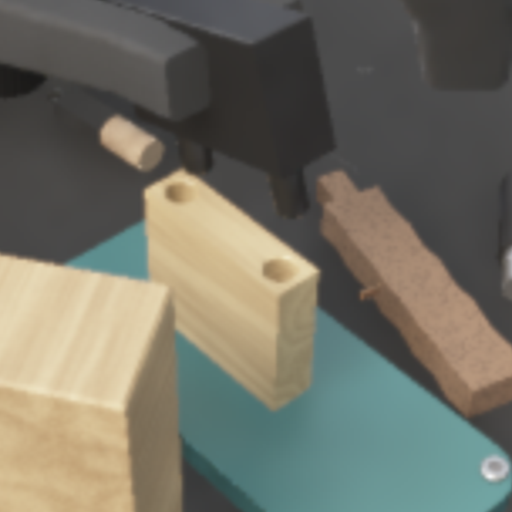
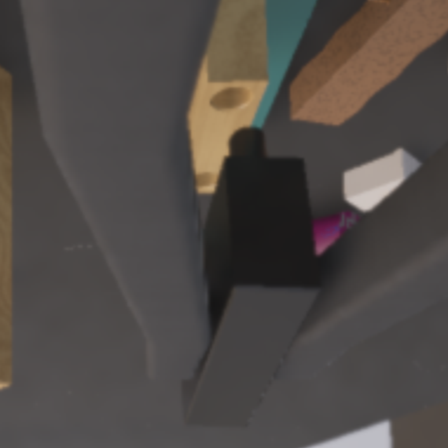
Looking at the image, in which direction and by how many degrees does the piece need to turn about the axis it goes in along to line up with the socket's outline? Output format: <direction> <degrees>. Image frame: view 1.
counterclockwise 2

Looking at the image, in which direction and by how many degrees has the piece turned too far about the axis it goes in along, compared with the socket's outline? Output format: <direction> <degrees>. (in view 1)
clockwise 2

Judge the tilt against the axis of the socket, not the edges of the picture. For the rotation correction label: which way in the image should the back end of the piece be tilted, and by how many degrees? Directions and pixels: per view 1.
Right, 12°

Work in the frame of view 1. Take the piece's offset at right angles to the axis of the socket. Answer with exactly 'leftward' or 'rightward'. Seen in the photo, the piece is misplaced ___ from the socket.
rightward

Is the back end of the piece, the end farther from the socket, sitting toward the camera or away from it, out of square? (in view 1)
Away from it
